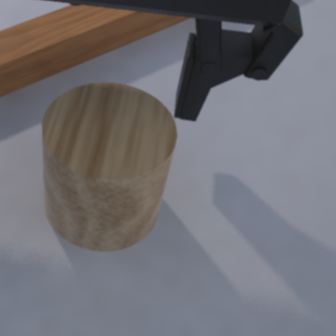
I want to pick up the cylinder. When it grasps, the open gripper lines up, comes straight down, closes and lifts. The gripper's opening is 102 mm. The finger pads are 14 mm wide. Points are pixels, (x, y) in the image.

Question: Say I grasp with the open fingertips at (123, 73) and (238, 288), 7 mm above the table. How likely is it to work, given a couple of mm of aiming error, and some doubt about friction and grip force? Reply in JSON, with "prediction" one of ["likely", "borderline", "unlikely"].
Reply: {"prediction": "unlikely"}
